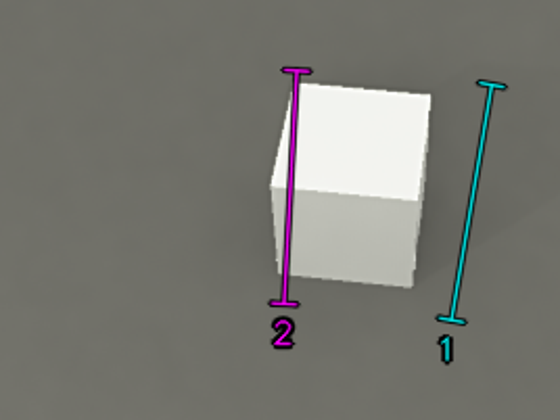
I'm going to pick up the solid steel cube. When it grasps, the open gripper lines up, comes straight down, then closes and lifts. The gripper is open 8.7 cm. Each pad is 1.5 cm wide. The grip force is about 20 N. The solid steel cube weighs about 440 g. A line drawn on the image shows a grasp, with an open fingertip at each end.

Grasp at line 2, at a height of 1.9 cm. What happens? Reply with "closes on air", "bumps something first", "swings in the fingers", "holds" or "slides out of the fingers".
holds
